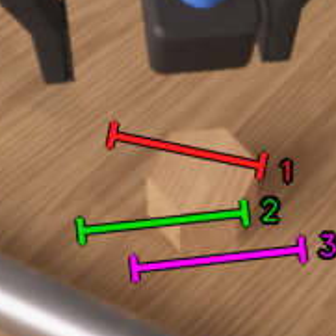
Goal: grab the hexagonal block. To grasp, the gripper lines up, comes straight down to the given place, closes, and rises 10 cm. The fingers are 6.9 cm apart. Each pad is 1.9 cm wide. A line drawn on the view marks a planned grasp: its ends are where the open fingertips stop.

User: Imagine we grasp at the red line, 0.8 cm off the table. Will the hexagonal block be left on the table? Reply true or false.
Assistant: true
